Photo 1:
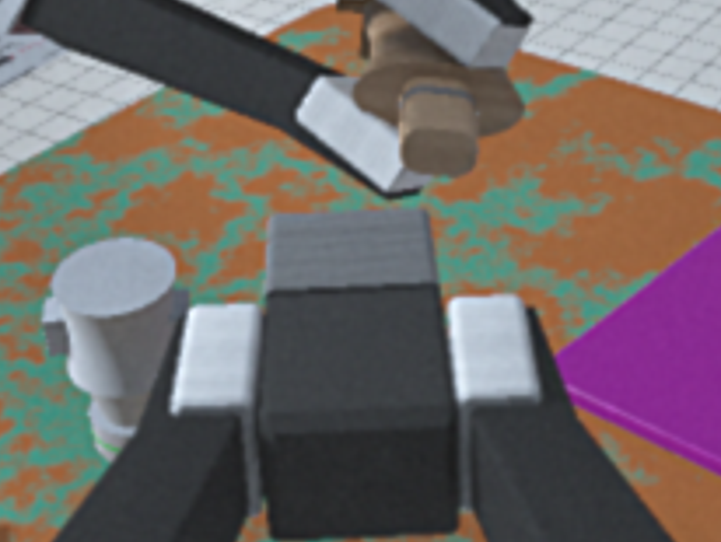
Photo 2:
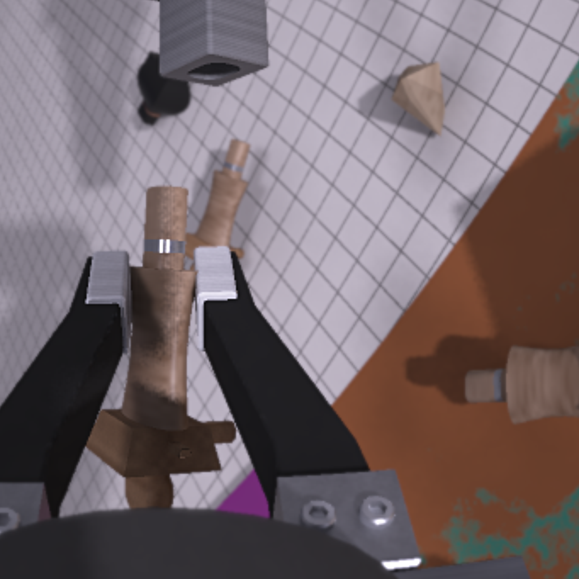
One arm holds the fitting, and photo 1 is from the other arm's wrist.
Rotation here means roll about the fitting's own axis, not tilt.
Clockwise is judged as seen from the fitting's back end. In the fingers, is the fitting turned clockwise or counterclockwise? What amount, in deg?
Clockwise, 26 deg

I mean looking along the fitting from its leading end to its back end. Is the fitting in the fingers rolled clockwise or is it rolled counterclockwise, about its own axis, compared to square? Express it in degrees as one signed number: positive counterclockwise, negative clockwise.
26
